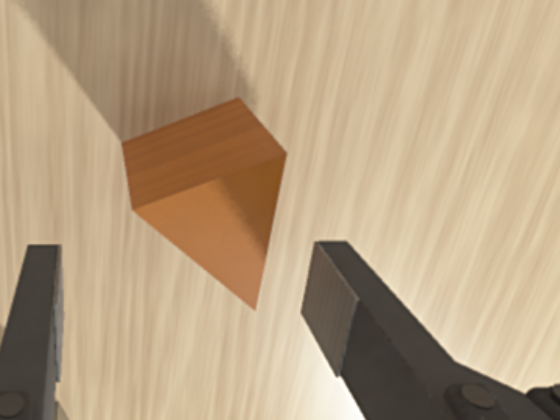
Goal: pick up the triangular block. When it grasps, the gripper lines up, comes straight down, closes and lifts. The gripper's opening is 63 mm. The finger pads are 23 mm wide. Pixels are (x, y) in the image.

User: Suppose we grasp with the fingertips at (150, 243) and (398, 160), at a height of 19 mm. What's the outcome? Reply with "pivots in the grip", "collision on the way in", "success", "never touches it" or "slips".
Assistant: success
